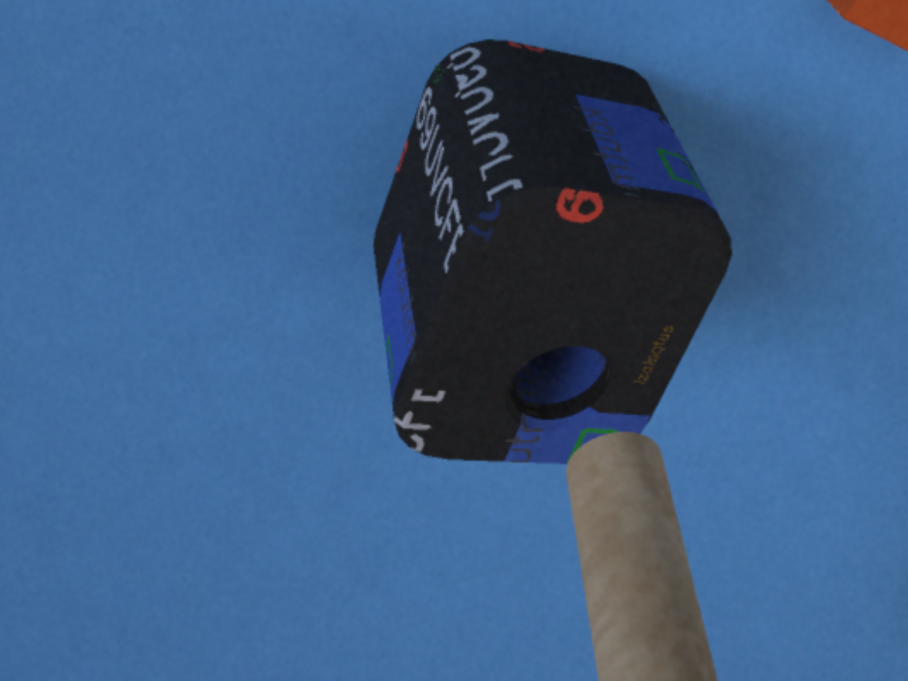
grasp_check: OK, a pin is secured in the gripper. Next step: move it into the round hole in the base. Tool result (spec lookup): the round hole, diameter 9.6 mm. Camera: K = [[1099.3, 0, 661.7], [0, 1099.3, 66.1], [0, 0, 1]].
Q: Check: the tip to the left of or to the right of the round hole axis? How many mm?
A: right, 2 mm
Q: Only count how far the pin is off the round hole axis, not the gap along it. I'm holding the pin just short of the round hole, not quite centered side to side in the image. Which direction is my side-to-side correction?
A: Leftward.
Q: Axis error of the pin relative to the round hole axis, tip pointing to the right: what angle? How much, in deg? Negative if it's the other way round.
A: 5.2
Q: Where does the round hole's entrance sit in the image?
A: x=563, y=389
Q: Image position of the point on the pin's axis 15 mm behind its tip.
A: x=647, y=627
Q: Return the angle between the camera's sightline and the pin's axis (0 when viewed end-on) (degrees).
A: 52.6°
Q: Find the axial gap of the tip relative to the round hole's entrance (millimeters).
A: 10 mm
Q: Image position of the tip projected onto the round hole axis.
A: x=587, y=473
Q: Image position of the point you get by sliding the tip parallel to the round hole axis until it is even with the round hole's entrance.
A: x=588, y=382
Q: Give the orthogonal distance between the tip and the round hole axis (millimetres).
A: 2 mm
